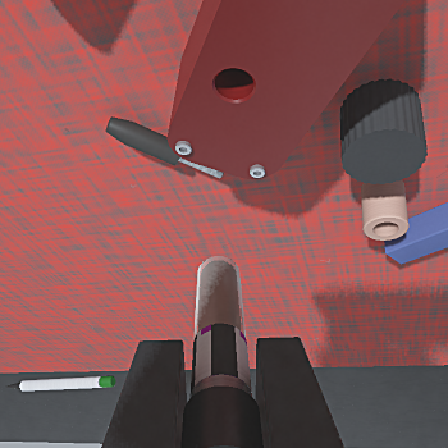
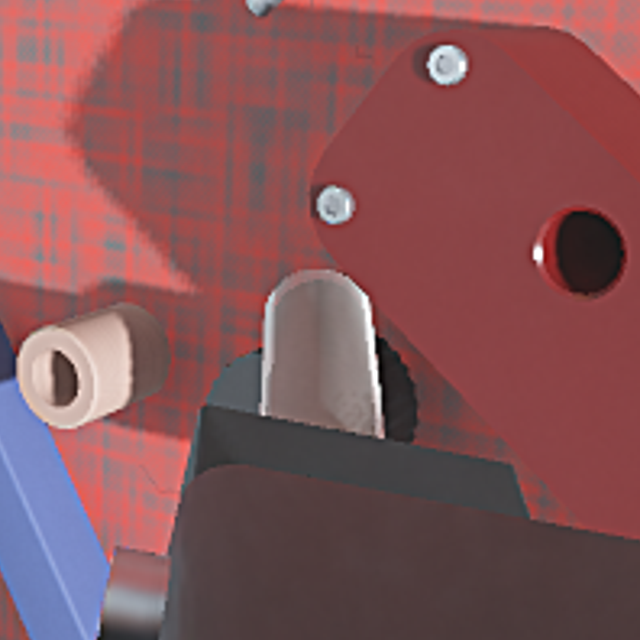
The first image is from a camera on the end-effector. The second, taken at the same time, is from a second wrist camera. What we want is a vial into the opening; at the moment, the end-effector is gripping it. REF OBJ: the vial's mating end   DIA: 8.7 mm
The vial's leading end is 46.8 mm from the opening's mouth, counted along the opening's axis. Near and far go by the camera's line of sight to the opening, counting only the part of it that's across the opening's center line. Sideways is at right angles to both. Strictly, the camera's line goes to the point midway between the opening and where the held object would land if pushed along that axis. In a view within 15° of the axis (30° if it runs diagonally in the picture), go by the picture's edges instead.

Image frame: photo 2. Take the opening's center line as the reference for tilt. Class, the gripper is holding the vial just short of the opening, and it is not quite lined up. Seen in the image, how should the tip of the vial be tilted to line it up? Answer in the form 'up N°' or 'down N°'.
down 27.6°
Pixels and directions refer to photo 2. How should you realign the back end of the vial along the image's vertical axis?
Tilt it up
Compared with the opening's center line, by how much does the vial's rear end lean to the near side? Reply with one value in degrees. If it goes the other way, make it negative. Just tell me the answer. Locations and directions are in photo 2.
20.4
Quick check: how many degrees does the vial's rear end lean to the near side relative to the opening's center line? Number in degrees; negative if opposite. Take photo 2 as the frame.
20.4
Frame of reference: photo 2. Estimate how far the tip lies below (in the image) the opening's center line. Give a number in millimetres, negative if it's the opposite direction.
-5.0
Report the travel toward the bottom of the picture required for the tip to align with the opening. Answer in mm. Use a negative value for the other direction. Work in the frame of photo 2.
5.0
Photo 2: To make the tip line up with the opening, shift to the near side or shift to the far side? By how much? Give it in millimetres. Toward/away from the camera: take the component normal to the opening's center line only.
near side, 5.1 mm
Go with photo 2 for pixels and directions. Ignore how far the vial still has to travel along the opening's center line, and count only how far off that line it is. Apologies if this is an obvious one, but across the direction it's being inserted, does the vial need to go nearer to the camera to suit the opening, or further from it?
nearer
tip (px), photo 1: [218, 272]
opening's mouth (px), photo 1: [234, 86]
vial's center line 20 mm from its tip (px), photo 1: [219, 327]
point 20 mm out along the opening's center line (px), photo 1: [227, 150]
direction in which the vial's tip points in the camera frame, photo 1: [-0.03, -0.46, 0.89]
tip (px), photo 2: [317, 311]
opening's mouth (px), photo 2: [580, 253]
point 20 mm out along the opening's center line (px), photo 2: [514, 286]
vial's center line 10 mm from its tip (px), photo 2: [319, 375]
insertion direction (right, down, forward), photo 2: [0.48, -0.18, 0.86]
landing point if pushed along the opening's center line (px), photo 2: [521, 230]
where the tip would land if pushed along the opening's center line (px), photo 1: [235, 108]
